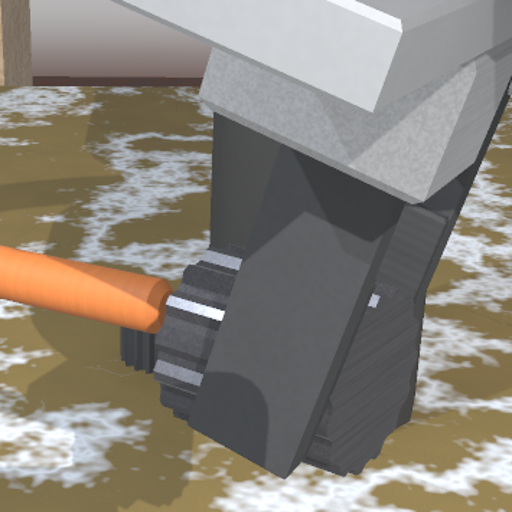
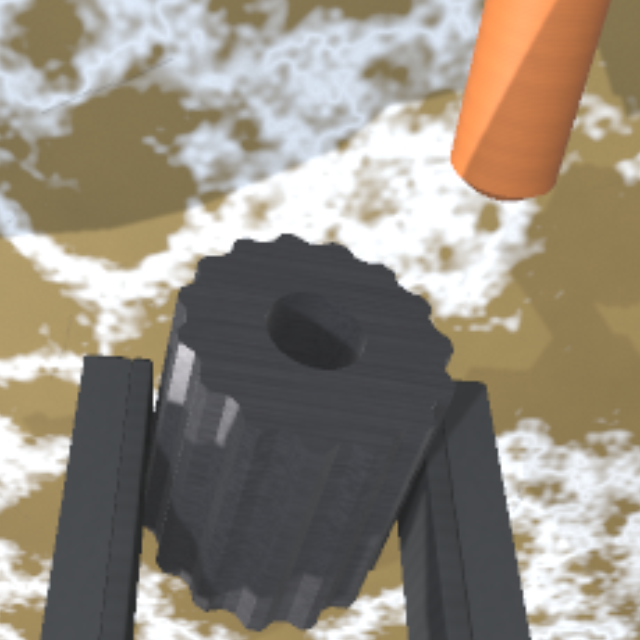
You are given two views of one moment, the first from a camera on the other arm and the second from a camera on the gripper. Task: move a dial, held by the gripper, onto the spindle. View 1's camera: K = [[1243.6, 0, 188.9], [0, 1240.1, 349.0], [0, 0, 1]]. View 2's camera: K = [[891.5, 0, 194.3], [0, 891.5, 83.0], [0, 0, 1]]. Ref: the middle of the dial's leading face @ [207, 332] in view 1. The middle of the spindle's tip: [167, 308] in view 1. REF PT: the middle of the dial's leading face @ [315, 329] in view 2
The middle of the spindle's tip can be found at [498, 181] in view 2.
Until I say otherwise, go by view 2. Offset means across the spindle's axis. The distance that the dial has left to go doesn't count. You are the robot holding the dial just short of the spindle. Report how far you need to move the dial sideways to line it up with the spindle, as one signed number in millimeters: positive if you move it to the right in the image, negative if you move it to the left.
+11 mm
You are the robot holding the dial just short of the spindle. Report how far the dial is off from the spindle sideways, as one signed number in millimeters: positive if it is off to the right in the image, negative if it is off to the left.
-11 mm
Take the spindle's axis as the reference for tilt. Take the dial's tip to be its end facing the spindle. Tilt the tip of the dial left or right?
Left
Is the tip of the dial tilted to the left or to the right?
The tip is tilted to the right.
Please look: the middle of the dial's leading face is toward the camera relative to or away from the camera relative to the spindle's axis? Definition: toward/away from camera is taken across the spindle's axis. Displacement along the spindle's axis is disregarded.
Toward
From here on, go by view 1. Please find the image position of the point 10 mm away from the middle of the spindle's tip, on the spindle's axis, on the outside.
[234, 323]
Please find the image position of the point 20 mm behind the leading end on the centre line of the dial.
[356, 378]
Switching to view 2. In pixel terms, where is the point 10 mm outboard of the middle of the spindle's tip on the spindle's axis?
[471, 285]
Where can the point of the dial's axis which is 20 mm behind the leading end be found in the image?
[264, 489]
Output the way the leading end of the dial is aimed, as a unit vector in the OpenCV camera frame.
[0.16, -0.84, -0.51]
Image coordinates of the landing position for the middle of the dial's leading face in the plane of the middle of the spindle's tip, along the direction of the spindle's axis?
[335, 200]
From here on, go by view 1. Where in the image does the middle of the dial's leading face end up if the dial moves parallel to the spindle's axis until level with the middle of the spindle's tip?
[119, 312]
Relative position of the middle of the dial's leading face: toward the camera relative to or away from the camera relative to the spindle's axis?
Toward
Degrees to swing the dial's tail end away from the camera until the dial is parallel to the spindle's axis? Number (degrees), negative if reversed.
5
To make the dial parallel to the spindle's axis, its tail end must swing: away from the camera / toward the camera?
Away
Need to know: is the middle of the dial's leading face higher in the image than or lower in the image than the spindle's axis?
Lower
